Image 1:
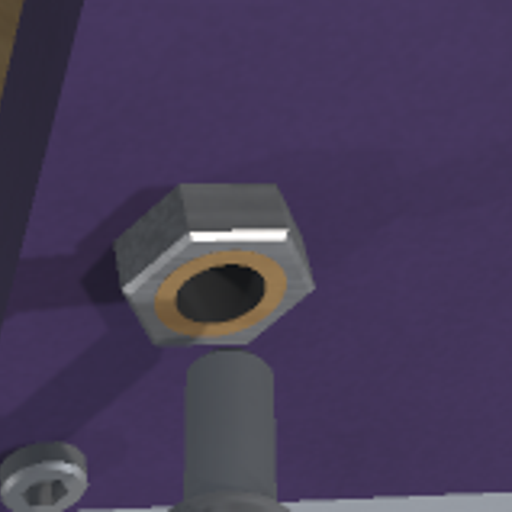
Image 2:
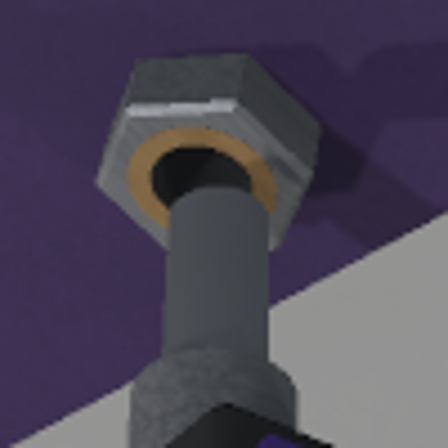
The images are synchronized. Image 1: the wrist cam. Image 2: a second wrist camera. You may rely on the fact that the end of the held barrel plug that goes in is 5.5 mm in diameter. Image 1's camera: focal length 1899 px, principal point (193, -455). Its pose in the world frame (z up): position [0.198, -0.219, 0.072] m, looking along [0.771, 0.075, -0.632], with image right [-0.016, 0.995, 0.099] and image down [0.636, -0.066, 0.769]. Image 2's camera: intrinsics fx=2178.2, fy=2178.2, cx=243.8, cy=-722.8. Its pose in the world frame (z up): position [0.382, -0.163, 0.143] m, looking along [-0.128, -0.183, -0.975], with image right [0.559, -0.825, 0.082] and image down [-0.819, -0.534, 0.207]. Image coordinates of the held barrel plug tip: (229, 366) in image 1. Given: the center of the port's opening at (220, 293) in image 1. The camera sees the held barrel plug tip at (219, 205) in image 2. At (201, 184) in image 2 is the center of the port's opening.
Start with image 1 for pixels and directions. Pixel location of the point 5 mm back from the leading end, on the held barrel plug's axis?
(230, 439)

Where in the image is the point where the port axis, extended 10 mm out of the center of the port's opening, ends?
(251, 438)

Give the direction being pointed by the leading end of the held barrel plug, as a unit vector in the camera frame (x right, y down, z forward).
[0.01, -0.52, 0.85]

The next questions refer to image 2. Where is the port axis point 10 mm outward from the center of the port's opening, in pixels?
(170, 332)

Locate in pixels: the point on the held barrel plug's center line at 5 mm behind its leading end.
(217, 289)

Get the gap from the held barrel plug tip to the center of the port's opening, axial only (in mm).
3.4 mm

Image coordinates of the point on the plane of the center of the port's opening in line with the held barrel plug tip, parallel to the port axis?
(228, 158)

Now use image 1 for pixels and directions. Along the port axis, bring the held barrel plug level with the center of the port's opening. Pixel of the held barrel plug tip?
(220, 319)

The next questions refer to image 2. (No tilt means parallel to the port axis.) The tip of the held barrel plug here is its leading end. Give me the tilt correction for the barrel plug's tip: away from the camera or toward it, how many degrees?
Away from the camera, 6.1°

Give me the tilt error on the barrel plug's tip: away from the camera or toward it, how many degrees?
Toward the camera, 6.1°

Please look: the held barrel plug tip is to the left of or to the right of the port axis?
right

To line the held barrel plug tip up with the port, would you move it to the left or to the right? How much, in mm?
left, 1.2 mm

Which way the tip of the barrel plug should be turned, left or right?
It should be turned to the right.

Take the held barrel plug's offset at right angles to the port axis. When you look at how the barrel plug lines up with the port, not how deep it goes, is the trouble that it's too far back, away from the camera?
No

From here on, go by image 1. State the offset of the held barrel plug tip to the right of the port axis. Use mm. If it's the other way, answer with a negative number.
-0.4
